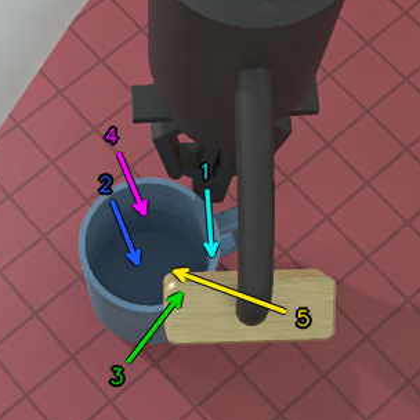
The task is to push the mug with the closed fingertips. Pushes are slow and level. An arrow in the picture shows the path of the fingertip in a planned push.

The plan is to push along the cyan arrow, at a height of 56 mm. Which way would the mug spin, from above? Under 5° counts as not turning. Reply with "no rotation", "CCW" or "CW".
CW
